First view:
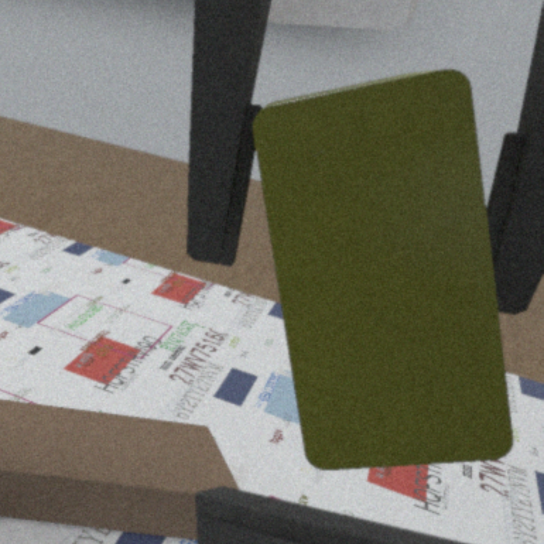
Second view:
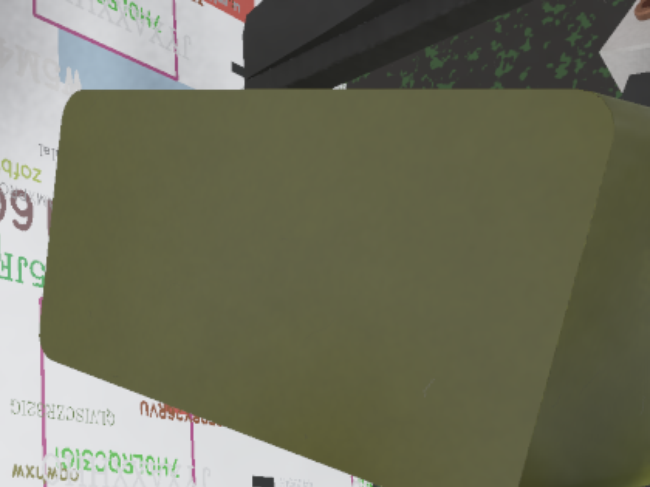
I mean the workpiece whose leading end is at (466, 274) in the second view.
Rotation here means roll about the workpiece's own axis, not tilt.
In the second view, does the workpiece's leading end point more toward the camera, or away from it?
Away
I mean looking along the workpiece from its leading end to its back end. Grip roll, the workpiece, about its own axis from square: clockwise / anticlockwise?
Anticlockwise
